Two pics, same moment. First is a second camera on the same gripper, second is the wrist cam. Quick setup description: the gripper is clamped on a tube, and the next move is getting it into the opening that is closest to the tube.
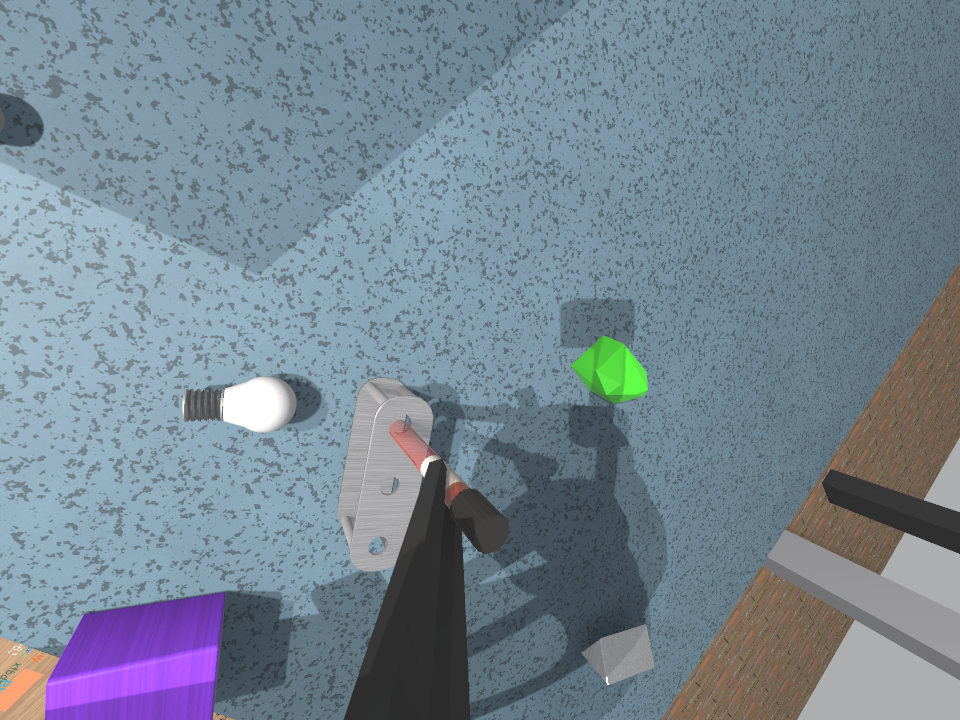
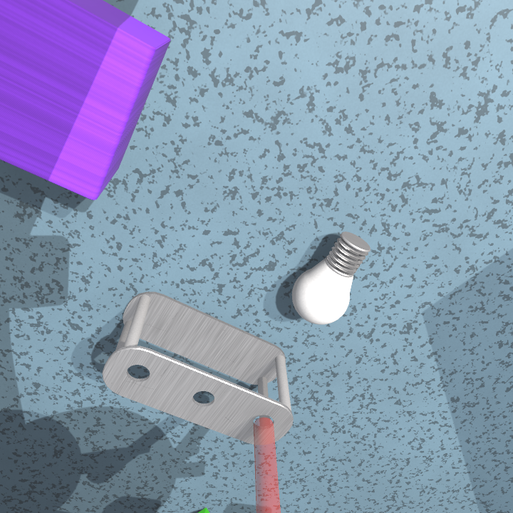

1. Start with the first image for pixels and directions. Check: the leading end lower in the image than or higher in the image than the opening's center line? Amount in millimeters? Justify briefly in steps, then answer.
Leading end at (398, 428), opening at (401, 423)
Gap along the axis ≈ 2.7 mm
Pushed straight in, it lands at (396, 426)
Its miss has a component of 2.0 px down in the image
Scale that way ≈ 2.13 px/mm
Offset = 2.0 / 2.13 = 0.9 mm
Answer: lower, 0.9 mm
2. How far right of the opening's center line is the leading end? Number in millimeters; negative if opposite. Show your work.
Leading end at (398, 428), opening at (401, 423)
Gap along the axis ≈ 2.7 mm
Pushed straight in, it lands at (396, 426)
Its miss has a component of 5.2 px left
Scale that way ≈ 2.21 px/mm
Offset = 5.2 / 2.21 = 2.4 mm
Answer: -2.4
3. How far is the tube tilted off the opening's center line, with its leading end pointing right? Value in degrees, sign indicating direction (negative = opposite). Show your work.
Leading end at (398, 428)
50 mm back along its center line: (442, 478)
If it were straight, that would be at (442, 478)
The difference has a component of 0.0 px left
At about 2.89 px/mm, that's 0.0 / 2.89 = 0.0 mm
Its back end leans asin(0.0 / 50) = 0° that way
Answer: 0
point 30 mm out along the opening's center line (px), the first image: (424, 448)
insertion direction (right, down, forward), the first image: [-0.44, -0.17, 0.88]
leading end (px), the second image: (263, 423)
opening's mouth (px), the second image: (263, 422)
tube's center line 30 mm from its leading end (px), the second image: (267, 489)
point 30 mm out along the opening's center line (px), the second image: (267, 487)
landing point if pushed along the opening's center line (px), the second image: (263, 418)
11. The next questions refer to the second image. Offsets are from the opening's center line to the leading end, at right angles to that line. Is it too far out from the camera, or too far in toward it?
Too far in toward the camera, 2.5 mm.
